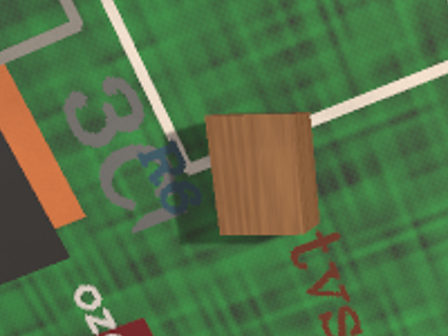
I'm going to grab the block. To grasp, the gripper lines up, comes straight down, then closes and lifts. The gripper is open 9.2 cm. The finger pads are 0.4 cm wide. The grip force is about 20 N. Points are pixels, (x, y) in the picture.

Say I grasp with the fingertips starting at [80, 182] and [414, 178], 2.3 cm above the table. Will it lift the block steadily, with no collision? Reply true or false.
false
